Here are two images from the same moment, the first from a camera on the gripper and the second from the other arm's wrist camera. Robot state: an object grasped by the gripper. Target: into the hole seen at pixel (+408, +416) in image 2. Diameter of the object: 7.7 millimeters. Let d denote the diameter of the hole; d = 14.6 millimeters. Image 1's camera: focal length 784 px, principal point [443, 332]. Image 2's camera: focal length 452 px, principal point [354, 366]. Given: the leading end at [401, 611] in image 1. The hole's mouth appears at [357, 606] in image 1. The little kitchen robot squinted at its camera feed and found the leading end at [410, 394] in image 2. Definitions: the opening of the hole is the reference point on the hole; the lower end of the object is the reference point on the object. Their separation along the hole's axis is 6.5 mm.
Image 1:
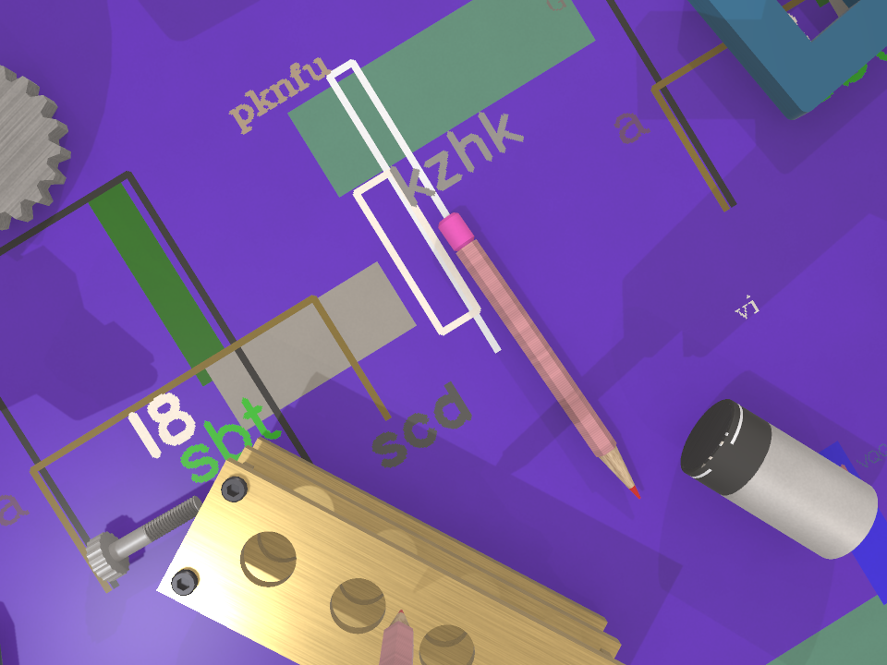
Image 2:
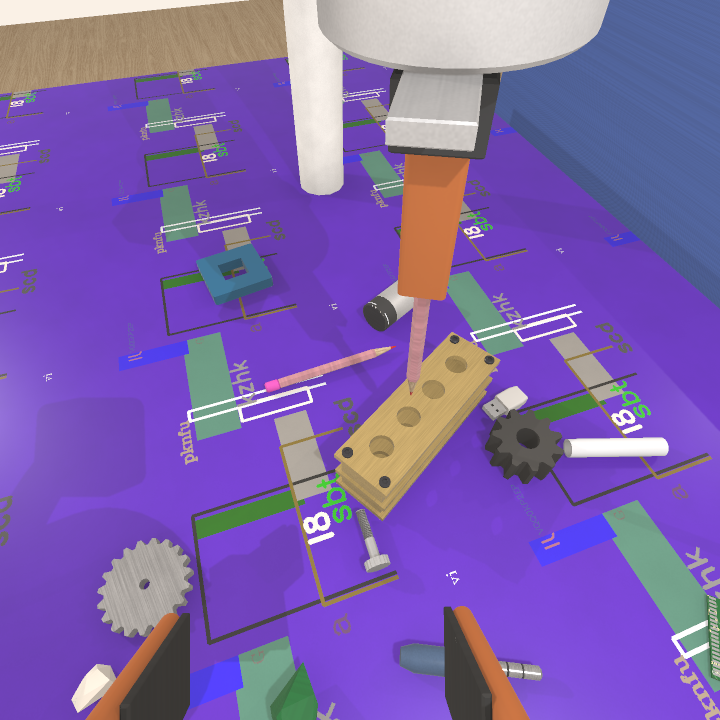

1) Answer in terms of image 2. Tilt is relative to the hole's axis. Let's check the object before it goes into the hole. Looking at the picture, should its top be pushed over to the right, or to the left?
Right

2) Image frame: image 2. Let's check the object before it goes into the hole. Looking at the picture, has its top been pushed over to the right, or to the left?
Left

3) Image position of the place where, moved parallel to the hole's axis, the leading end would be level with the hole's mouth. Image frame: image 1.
[402, 601]

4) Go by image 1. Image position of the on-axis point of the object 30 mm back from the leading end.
[397, 657]

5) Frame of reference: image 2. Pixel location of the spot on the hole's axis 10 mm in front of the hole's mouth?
[410, 407]

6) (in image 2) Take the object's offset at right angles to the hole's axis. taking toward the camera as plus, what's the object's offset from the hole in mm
-11.5 mm

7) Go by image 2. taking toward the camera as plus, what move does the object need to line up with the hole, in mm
+11.5 mm

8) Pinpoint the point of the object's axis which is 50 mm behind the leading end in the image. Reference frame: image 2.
[417, 342]

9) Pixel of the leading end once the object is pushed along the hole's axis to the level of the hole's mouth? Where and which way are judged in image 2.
[409, 400]

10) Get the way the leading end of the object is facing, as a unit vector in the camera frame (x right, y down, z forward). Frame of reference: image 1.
[-0.02, 0.02, 1.00]
